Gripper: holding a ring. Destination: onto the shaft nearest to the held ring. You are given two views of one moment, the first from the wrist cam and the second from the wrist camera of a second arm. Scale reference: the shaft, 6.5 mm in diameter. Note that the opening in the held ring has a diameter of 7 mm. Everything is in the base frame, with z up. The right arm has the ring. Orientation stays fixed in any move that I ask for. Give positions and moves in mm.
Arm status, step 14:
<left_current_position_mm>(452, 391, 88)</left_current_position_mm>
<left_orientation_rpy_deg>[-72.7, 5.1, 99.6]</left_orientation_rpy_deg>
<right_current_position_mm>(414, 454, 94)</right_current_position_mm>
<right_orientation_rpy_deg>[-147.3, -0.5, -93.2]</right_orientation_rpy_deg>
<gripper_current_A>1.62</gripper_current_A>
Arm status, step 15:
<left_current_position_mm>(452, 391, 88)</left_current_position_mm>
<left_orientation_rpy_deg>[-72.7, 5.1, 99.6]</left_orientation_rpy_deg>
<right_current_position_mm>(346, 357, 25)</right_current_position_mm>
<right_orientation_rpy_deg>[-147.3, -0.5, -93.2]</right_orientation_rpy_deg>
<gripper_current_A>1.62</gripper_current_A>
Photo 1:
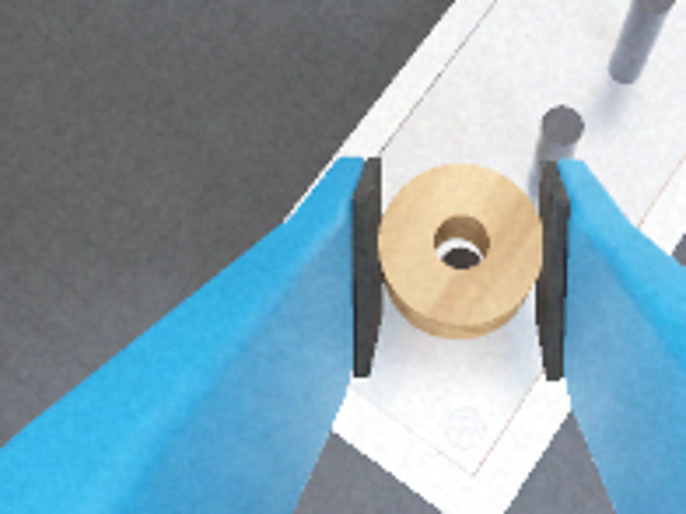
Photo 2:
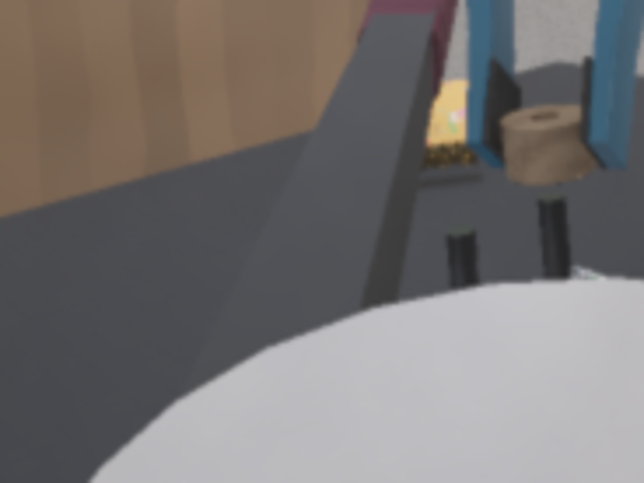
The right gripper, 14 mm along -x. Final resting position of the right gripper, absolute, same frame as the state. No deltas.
(332, 357, 25)
